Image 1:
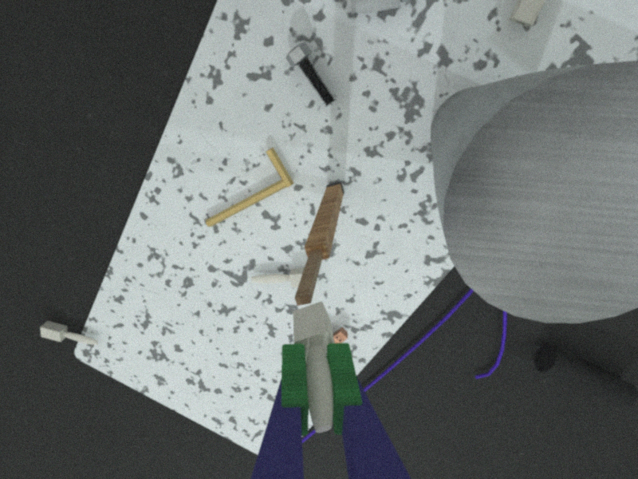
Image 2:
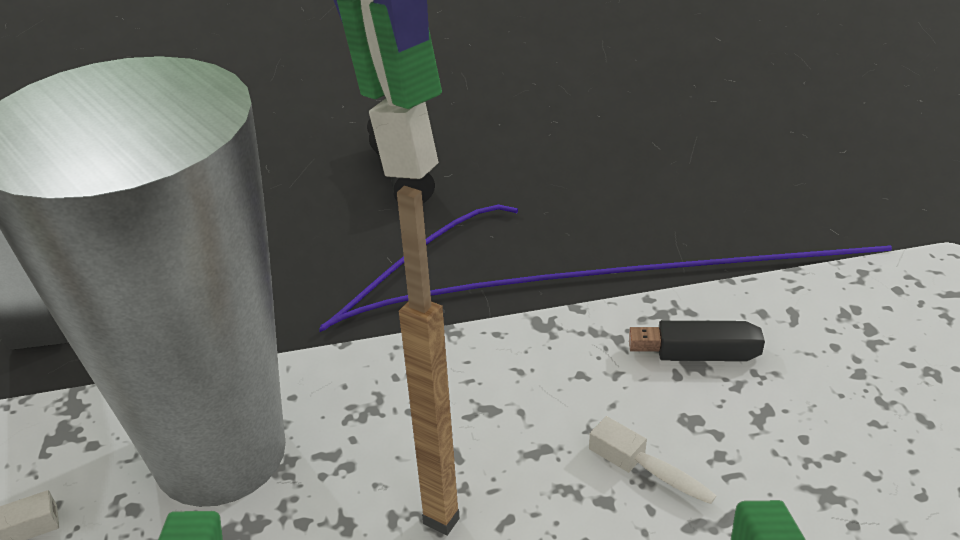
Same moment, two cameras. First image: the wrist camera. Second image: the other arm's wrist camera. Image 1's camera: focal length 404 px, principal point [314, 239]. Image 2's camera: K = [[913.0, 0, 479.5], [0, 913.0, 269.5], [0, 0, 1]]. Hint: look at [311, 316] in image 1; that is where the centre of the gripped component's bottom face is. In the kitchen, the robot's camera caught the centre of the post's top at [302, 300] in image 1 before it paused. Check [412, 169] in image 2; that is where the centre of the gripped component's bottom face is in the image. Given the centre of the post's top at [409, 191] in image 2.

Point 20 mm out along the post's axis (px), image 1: [292, 335]
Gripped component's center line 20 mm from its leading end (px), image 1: [315, 353]
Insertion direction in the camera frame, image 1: [0.13, -0.40, 0.91]
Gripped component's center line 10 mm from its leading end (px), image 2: [403, 133]
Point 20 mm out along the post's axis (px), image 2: [402, 120]
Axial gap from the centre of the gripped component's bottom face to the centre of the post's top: 2.8 mm
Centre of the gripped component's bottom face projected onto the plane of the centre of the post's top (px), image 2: [412, 179]
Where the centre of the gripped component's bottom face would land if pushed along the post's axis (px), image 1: [313, 311]

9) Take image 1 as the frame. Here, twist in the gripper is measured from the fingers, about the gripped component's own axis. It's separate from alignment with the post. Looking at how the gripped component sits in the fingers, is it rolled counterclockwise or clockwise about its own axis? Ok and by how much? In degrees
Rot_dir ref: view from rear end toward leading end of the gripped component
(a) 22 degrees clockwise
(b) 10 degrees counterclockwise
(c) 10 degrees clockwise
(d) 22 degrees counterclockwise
d

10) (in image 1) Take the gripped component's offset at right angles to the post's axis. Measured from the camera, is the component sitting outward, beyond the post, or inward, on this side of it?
Outward

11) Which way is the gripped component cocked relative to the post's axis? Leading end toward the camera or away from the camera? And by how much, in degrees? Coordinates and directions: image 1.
3 degrees away

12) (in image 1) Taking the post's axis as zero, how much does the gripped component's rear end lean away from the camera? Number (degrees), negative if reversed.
-3

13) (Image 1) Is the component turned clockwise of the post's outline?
No.

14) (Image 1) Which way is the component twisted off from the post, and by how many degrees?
Counterclockwise, 4°

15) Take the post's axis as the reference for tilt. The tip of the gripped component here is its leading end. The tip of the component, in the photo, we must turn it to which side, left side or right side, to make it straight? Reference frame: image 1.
right

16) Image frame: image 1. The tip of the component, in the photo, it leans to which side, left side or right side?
left
